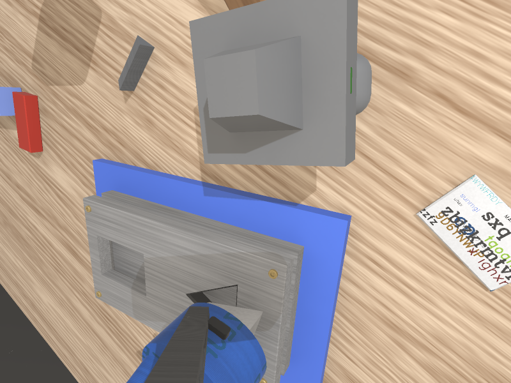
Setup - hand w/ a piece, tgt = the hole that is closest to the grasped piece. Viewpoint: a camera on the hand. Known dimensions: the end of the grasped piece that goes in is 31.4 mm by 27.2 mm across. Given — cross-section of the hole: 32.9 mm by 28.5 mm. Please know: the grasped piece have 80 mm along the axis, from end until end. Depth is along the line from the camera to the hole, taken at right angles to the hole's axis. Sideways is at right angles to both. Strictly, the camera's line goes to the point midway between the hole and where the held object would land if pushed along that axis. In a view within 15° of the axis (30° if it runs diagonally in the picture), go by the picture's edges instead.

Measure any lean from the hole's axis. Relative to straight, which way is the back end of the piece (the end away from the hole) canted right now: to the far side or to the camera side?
Far side

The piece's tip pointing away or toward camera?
toward

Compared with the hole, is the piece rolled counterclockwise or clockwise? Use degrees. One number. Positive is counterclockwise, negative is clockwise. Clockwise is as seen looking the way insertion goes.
-14

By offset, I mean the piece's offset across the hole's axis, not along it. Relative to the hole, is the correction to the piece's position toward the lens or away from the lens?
Away from the lens

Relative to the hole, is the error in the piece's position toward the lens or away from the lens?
Toward the lens
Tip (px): (238, 322)
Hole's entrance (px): (218, 308)
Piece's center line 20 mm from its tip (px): (212, 354)
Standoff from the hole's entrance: 3.8 mm
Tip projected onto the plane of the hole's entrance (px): (242, 317)
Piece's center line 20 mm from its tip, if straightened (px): (212, 352)
